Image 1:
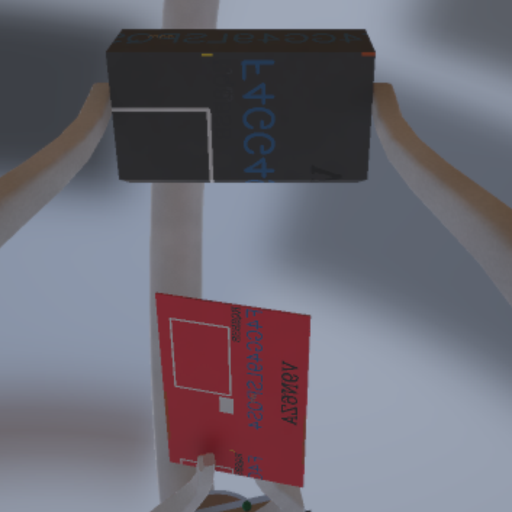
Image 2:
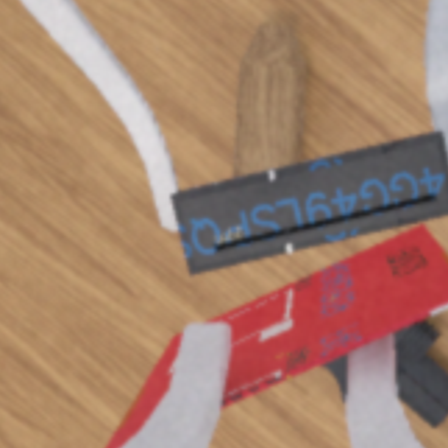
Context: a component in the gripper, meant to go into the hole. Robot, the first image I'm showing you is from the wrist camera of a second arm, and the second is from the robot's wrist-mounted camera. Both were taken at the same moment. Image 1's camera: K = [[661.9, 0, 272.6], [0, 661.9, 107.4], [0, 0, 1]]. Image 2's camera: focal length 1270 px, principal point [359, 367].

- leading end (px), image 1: [231, 303]
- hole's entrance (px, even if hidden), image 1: [249, 160]
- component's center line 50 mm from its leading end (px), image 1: [234, 409]
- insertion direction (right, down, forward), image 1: [0.00, -0.92, -0.40]
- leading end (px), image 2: [298, 282]
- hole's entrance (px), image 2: [325, 222]
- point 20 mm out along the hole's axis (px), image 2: [325, 228]
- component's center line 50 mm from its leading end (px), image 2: [292, 327]
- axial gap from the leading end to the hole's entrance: 58.0 mm
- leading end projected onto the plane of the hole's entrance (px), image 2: [302, 256]
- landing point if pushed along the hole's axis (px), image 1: [226, 150]
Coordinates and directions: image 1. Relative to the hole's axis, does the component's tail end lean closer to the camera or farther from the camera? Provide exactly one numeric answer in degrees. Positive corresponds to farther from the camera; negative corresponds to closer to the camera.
2
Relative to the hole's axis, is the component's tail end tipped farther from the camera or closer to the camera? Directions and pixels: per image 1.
farther
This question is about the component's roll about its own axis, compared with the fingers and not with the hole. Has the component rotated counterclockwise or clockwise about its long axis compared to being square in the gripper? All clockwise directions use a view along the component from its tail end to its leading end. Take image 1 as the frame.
counterclockwise
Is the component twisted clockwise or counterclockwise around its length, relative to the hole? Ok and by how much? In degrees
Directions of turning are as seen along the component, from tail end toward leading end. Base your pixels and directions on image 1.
counterclockwise, 11°
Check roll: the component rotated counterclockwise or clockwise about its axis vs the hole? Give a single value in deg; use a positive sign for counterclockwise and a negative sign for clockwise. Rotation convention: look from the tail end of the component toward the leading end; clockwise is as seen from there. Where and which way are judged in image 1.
11
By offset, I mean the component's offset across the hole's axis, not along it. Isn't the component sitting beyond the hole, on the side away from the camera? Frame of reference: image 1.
Yes
